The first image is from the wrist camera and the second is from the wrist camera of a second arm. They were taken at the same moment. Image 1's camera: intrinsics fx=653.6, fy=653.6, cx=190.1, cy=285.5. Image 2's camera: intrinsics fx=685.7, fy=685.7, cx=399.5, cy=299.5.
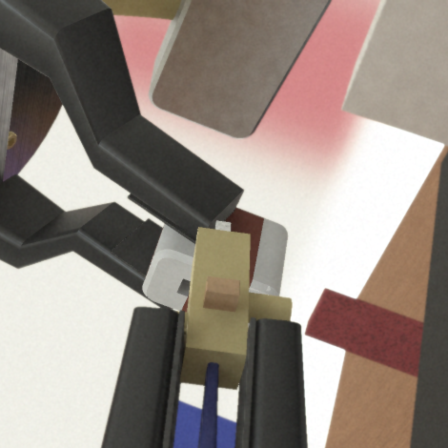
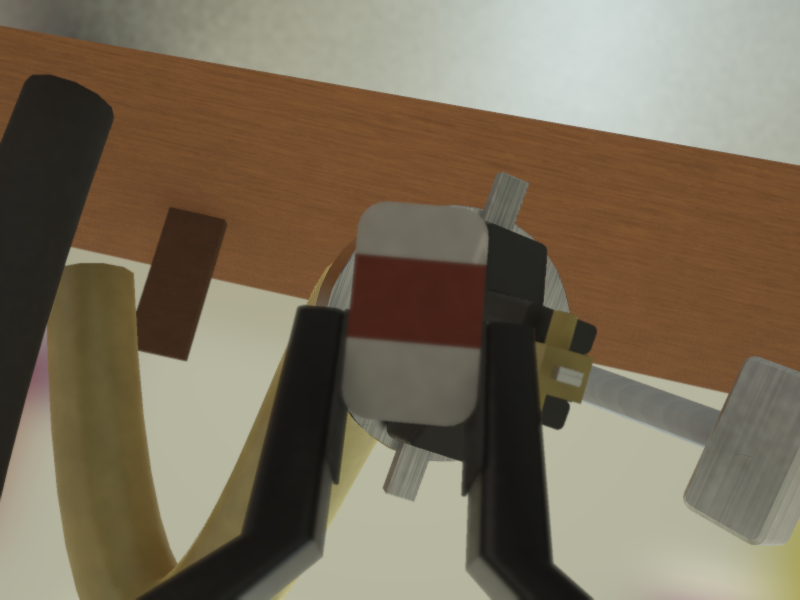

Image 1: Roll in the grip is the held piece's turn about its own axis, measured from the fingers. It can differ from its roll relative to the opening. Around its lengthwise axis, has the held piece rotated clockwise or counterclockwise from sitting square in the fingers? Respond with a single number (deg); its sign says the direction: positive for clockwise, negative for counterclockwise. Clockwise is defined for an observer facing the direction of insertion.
4
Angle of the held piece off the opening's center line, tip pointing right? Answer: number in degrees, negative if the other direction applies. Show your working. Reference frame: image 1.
Tip at (221, 230)
30 mm back along its center line: (212, 372)
If it were straight, that would be at (187, 366)
The difference has a component of 25.5 px right
At about 7.07 px/mm, that's 25.5 / 7.07 = 3.6 mm
Its rear end leans asin(3.6 / 30) = 7° that way, so its tip points left
Final answer: -7
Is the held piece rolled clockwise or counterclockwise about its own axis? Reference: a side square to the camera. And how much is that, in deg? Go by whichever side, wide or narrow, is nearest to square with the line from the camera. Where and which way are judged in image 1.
Clockwise, 5 degrees
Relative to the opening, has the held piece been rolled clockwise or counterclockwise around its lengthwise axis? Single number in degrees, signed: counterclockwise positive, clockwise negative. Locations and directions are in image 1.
11
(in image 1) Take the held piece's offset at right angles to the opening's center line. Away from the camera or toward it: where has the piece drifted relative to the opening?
Toward it
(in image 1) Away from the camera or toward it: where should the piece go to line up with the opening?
Away from it
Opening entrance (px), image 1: (186, 288)
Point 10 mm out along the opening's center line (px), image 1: (176, 322)
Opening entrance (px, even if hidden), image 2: (412, 360)
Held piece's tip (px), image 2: (570, 376)
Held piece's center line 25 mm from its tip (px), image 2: (542, 365)
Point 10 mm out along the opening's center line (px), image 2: (411, 363)
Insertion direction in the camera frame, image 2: [0.00, -0.14, -0.99]
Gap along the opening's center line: 10.1 mm
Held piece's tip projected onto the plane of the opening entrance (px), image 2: (585, 375)
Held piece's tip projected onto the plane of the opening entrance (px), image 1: (230, 195)
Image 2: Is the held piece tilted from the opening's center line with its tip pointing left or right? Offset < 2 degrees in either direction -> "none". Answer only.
none
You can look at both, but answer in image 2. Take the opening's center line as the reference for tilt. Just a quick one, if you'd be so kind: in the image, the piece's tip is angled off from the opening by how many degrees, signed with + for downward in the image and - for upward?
+7°
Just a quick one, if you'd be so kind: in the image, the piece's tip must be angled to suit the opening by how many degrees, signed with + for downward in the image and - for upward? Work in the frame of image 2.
-7°
